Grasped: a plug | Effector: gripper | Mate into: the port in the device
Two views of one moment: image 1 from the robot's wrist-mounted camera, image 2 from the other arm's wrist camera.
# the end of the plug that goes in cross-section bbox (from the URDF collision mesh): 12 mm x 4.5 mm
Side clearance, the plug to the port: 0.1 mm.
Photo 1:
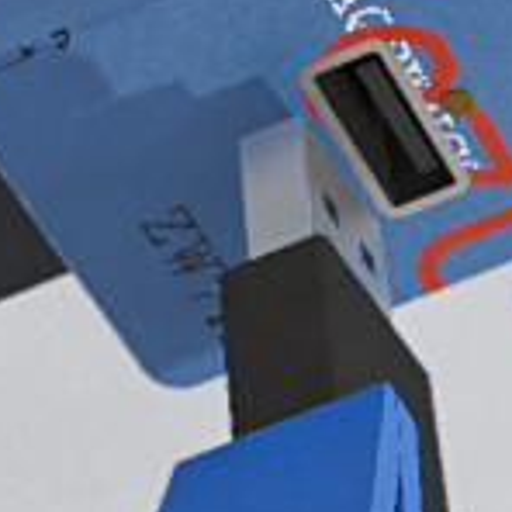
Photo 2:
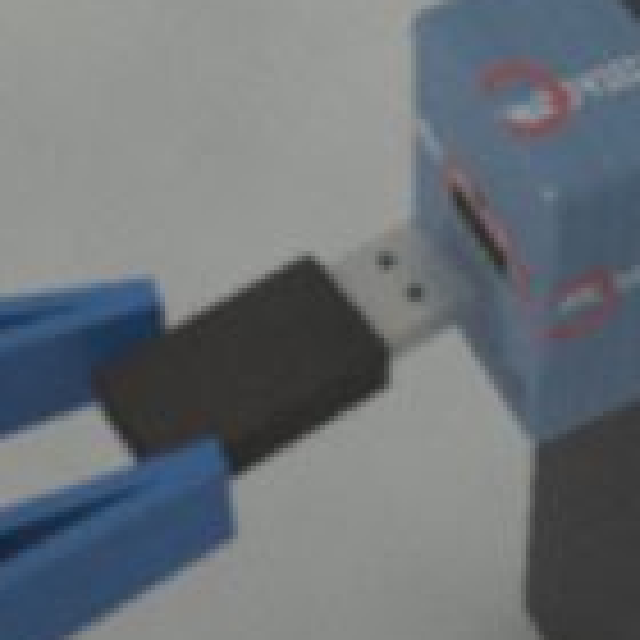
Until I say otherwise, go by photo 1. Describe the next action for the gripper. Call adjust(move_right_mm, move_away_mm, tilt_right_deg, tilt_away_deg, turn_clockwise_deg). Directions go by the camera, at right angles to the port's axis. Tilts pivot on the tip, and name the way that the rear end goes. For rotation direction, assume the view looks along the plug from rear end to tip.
adjust(5.0, -1.1, -4, -7, 0)
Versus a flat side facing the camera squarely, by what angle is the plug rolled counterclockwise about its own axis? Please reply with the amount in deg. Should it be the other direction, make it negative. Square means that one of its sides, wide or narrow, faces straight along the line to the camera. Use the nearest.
22
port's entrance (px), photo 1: (385, 130)
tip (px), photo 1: (309, 182)
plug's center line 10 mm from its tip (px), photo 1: (322, 297)
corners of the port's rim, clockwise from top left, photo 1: (310, 76), (377, 48), (458, 182), (393, 208)
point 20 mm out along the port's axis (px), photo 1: (396, 333)
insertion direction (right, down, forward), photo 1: [-0.05, -0.57, 0.82]
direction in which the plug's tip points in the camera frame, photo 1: [-0.11, -0.66, 0.74]
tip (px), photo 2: (443, 265)
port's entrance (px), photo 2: (479, 230)
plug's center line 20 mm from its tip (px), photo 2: (287, 354)
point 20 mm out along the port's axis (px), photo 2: (309, 300)
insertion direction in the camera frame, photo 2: [0.88, -0.33, 0.33]
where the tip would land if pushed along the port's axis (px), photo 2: (474, 252)
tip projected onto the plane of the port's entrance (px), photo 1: (309, 146)
